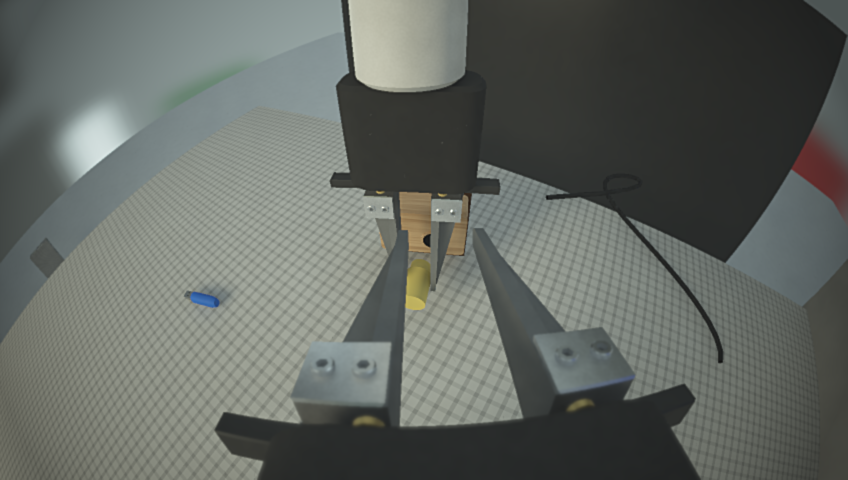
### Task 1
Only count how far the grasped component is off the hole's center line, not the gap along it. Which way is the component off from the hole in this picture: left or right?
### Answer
left

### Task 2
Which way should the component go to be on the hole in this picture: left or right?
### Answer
right

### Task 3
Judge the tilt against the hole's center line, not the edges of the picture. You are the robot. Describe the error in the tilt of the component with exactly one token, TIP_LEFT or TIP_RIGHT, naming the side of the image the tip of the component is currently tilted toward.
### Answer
TIP_RIGHT

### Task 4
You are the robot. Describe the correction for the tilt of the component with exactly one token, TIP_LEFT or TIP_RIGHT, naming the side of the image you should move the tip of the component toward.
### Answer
TIP_LEFT

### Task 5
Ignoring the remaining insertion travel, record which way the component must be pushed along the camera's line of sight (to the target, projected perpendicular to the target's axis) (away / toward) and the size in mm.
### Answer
Toward, 13 mm

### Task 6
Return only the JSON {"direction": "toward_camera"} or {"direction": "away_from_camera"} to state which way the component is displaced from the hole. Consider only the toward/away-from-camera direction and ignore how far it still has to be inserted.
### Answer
{"direction": "away_from_camera"}
